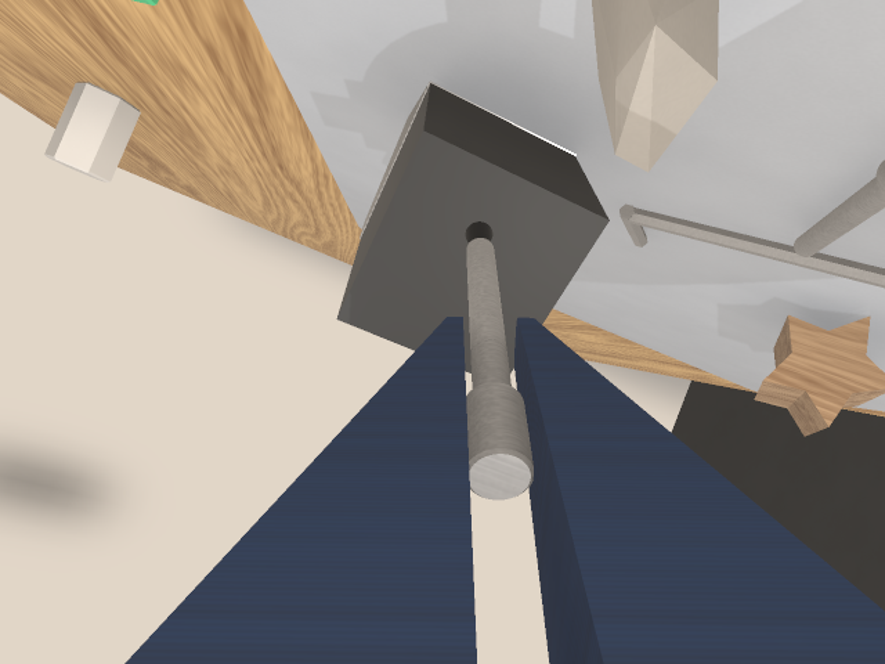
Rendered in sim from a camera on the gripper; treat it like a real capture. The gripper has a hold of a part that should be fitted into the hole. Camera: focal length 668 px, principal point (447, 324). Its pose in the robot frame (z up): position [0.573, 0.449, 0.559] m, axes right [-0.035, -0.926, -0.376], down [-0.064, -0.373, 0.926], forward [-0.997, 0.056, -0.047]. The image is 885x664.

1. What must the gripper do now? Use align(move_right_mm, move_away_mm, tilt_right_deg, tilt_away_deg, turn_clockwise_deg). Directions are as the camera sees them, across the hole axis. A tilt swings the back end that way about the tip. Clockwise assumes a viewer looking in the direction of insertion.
align(0.0, 0.0, 0, 0, 0)
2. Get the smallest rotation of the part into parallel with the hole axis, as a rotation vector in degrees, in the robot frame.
[0, 0, 0]
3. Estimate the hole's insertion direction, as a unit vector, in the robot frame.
[-0.82, 0.23, -0.52]
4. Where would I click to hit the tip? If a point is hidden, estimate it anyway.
(480, 249)
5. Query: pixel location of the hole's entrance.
(479, 234)
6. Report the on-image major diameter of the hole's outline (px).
27 px
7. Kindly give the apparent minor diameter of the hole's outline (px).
25 px
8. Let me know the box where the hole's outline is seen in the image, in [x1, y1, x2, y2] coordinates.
[465, 221, 492, 247]
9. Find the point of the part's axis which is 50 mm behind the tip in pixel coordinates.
(492, 390)
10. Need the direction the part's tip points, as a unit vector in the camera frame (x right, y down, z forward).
[0.01, -0.51, 0.86]
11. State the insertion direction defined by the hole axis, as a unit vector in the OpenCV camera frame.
[0.01, -0.51, 0.86]
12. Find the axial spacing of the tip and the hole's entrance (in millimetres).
8.2 mm
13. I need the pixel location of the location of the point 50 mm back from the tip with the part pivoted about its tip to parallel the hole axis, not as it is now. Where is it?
(491, 389)
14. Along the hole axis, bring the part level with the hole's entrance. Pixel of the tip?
(478, 234)
